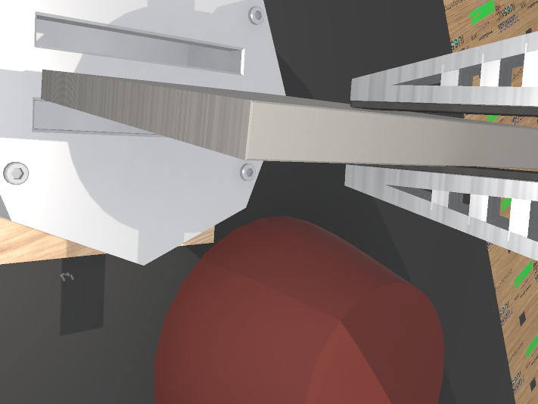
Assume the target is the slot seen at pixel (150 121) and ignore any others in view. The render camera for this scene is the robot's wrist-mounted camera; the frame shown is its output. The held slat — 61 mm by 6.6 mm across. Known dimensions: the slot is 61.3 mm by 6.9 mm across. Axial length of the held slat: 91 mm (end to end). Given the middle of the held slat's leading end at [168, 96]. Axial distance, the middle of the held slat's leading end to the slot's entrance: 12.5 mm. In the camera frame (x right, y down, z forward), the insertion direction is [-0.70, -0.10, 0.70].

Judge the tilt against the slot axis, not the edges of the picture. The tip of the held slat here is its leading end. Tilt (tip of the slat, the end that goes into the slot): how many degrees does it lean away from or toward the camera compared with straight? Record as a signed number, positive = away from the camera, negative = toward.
8°
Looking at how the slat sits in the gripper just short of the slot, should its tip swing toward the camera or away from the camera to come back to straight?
Its tip should swing 8° toward the camera.
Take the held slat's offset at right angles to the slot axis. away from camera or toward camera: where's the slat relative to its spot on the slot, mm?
toward camera, 2 mm
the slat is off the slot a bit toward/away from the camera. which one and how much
toward, 2 mm
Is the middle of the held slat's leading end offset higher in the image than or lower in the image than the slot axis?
Higher
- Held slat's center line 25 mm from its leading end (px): [214, 104]
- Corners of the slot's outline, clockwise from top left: [35, 99], [239, 115], [238, 138], [35, 129]
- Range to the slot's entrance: 17.5 cm
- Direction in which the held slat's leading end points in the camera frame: [-0.59, -0.18, 0.79]
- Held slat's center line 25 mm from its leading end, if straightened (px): [228, 96]
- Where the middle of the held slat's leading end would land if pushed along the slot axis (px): [143, 95]
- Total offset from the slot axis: 7 mm
